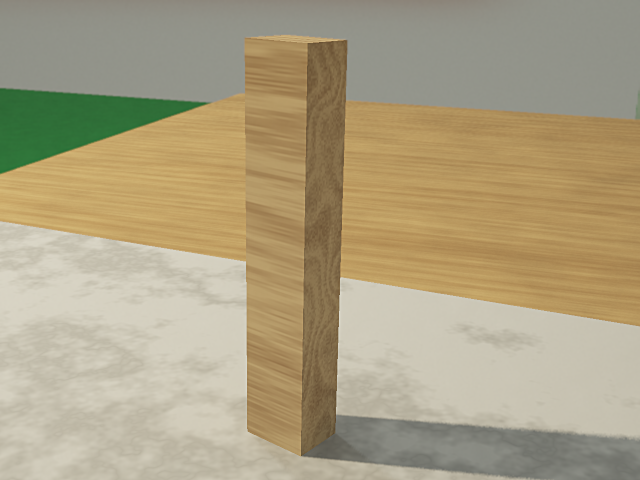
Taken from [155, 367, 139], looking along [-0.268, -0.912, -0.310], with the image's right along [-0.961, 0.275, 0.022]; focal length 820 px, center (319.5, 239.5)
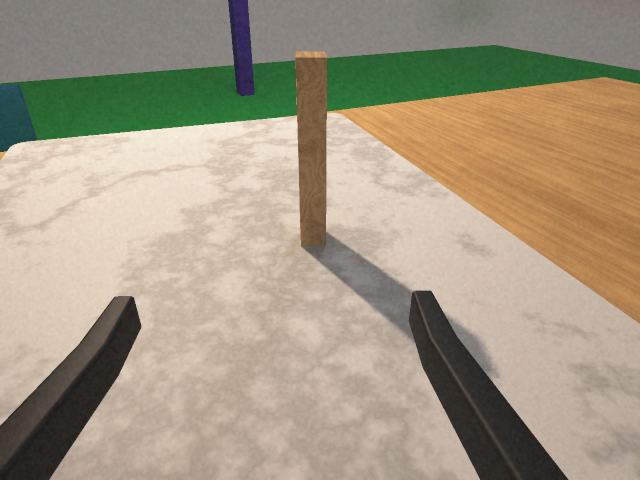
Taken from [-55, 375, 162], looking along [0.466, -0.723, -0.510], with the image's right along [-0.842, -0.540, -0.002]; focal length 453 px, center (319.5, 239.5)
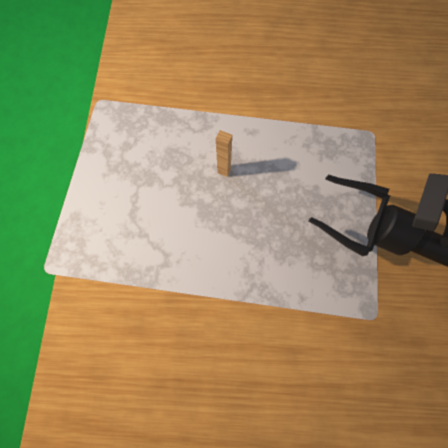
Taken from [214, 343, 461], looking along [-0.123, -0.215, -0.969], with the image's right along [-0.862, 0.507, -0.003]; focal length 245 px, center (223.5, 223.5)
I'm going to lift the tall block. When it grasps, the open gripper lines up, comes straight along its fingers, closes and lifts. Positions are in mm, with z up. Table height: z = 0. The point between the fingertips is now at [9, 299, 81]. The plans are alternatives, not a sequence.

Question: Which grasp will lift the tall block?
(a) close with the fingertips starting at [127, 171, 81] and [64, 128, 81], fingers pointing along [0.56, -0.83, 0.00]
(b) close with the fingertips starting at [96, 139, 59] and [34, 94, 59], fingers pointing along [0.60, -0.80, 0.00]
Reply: (a)

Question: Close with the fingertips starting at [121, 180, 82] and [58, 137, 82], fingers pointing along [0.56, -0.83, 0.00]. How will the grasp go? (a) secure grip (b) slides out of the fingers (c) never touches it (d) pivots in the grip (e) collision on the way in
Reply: c

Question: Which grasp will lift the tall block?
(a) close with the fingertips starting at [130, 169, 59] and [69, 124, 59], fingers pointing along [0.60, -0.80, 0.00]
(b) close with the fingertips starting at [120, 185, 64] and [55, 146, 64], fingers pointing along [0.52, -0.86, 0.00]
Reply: (a)

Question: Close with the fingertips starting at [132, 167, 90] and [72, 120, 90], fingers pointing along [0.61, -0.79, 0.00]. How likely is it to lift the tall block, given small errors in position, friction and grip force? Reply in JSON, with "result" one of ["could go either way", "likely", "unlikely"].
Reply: {"result": "likely"}

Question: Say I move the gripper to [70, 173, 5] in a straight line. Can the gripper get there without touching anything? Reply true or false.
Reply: false

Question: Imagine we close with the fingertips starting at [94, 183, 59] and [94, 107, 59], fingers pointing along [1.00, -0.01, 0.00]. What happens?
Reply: A finger catches its edge, and pushes it aside.
